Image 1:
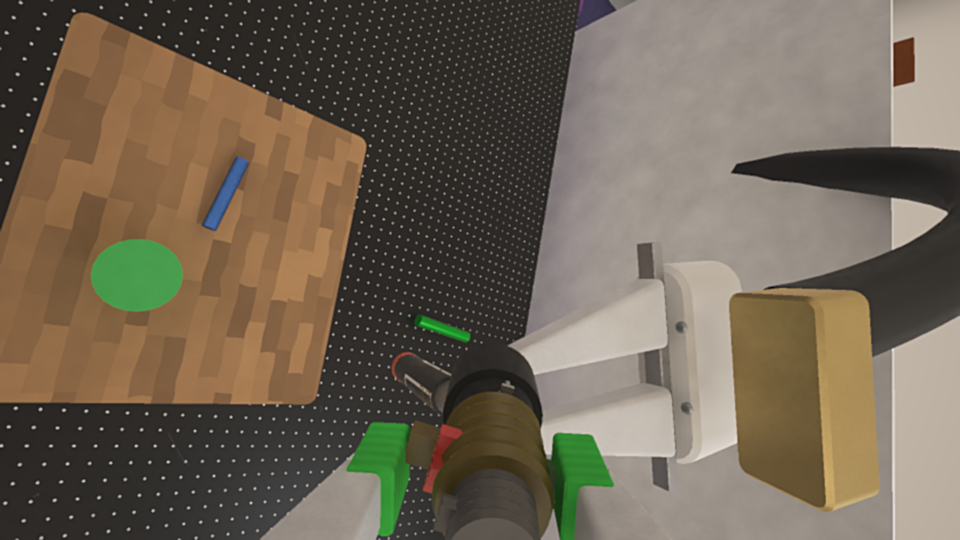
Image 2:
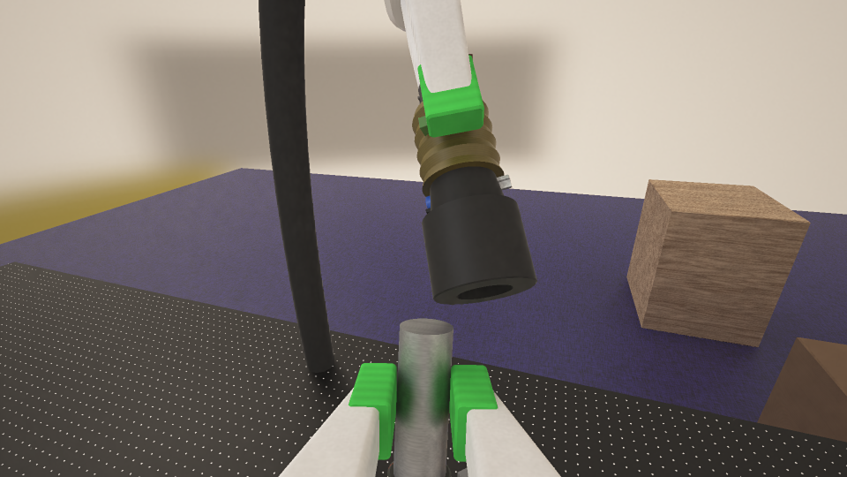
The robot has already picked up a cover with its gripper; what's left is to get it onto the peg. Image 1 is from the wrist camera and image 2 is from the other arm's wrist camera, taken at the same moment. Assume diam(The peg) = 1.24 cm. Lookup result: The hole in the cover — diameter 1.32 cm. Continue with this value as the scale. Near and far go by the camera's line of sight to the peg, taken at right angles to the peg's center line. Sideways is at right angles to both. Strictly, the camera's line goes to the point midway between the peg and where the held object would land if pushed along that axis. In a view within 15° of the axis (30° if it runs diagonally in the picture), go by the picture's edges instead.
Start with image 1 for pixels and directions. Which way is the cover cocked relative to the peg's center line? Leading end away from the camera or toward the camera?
away
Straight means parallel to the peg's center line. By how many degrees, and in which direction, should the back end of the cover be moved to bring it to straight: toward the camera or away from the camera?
14°, away from the camera
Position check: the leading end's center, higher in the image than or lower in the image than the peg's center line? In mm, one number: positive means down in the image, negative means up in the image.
-10
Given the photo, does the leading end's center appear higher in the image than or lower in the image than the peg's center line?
higher
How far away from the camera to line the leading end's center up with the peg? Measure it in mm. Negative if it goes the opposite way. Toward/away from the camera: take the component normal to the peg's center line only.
8
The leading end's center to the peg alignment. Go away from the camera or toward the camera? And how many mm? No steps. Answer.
away, 8 mm
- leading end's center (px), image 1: (492, 383)
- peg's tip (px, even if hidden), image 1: (487, 421)
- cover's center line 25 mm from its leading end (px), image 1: (492, 429)
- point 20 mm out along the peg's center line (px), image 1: (517, 442)
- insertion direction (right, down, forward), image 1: [-0.38, 0.06, 0.92]
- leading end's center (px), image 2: (484, 292)
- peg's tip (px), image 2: (426, 326)
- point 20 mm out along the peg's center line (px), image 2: (430, 239)
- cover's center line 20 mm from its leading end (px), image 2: (469, 214)
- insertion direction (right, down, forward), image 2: [-0.05, 1.00, 0.07]
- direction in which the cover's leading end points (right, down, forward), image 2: [0.14, 0.92, -0.35]
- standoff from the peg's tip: 8 mm
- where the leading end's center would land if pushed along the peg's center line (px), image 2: (482, 327)
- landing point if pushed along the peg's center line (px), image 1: (481, 378)
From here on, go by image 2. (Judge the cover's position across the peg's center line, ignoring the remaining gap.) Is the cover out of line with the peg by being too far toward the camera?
No
